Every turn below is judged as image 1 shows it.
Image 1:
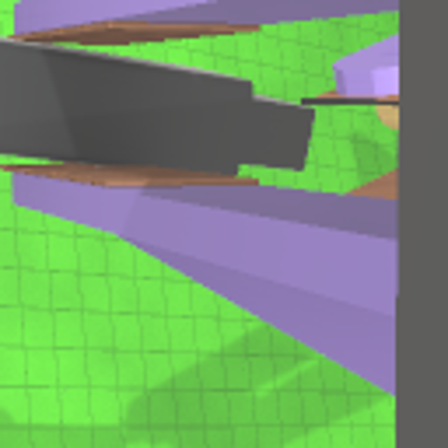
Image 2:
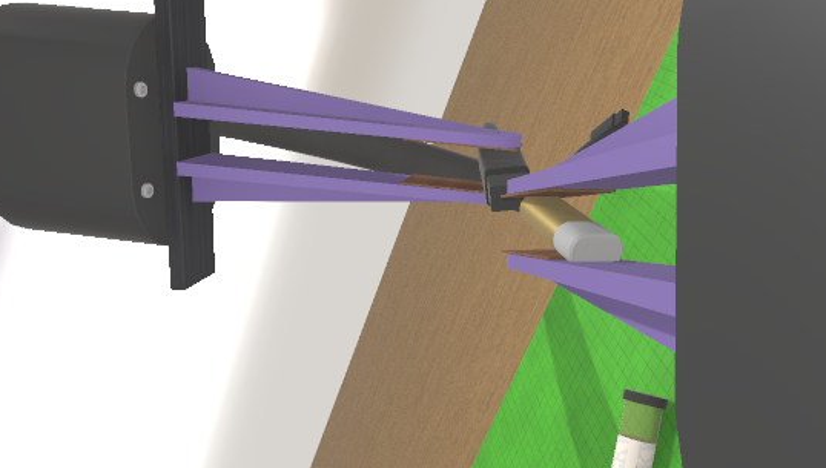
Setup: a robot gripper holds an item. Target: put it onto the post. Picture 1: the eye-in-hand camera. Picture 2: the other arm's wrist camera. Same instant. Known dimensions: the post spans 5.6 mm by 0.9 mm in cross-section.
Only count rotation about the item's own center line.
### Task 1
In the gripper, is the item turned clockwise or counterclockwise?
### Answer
Clockwise

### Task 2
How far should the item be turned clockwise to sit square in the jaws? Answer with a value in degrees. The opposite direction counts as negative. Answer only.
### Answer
-9
